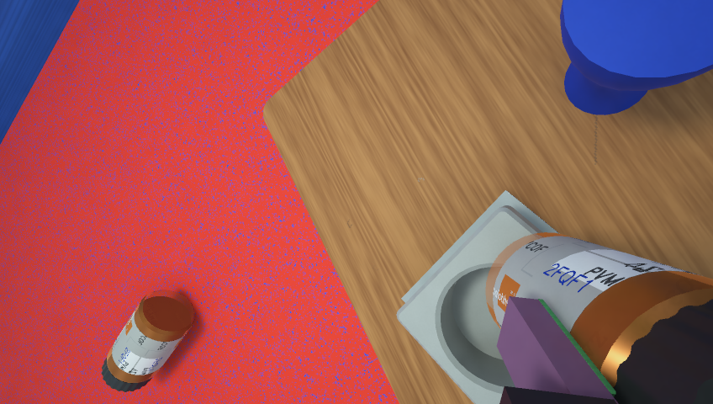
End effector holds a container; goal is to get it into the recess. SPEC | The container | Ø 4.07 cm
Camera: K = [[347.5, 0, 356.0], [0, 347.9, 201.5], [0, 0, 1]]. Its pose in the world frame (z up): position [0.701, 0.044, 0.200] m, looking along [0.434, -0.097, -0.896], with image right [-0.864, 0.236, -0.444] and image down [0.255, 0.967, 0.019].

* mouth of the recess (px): [500, 328]
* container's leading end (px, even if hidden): [542, 288]
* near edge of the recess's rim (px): [504, 268]
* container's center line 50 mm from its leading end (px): [658, 365]
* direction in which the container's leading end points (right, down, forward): [0.05, -0.07, 1.00]
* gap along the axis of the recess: 1.6 cm
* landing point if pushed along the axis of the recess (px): [540, 278]
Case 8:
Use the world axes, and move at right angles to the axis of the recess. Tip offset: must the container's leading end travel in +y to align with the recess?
yes
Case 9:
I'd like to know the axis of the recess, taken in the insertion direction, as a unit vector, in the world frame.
[0.00, 0.00, -1.00]
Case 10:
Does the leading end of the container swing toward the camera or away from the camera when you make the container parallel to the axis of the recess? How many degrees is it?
away, 1°
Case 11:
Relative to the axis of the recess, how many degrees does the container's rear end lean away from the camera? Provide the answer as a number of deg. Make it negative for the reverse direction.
1
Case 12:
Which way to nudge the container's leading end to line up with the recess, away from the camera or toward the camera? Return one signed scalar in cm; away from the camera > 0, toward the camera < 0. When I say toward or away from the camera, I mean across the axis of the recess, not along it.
2.3
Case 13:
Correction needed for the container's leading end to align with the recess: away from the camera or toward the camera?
away
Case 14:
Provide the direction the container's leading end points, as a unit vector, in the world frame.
[0.37, -0.15, -0.91]
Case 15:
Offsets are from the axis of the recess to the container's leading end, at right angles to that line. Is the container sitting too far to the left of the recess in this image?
No
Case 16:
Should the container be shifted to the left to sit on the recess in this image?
Yes
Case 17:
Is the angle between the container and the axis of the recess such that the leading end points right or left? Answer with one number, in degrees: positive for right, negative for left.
-24
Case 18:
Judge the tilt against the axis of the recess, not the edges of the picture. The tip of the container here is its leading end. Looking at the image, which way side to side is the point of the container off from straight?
Left
